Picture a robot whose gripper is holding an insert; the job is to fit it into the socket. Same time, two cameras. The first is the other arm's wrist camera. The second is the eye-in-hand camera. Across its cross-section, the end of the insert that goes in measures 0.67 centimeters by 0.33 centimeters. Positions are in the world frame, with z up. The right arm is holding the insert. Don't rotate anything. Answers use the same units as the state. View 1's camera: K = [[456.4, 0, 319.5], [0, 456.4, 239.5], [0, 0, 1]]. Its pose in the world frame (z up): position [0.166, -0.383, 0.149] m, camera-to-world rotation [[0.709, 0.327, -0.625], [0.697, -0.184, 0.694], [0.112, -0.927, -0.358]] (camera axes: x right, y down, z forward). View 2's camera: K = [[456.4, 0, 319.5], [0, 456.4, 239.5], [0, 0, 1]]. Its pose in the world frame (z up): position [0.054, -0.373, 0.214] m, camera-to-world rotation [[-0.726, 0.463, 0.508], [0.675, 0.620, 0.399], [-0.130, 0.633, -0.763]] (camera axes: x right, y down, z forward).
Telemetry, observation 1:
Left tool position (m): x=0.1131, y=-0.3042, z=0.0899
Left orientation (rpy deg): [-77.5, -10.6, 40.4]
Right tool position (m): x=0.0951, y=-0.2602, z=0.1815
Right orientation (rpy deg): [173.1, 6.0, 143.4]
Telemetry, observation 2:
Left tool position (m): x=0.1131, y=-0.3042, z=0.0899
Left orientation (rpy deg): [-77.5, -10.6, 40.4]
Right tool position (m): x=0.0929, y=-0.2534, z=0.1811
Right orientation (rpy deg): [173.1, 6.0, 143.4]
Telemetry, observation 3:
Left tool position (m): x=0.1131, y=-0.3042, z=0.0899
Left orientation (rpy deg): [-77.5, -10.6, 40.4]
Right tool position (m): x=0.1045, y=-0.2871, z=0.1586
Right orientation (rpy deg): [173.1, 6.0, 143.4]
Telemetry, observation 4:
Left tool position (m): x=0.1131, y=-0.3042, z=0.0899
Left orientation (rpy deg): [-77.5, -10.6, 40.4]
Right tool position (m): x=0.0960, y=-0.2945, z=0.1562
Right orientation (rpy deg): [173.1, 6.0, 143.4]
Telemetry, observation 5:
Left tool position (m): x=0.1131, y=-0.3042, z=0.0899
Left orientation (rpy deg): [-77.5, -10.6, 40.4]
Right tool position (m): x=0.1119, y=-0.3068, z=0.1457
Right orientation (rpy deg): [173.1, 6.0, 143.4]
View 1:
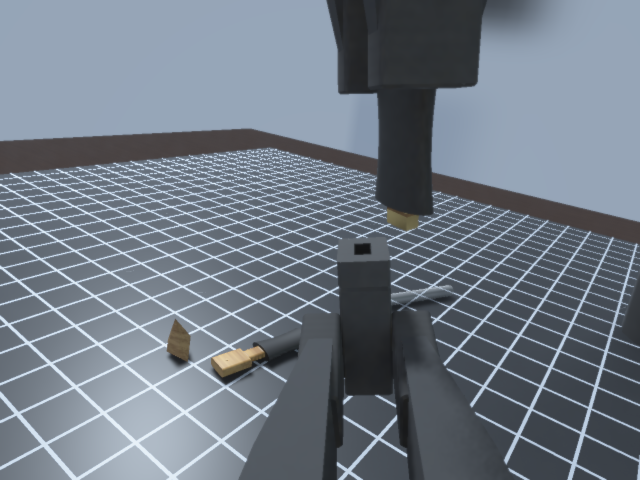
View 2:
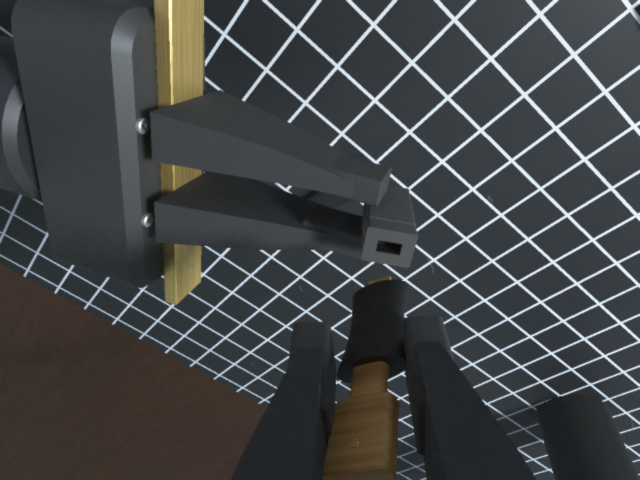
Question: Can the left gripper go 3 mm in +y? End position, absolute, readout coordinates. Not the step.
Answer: x=0.1131, y=-0.3012, z=0.0899
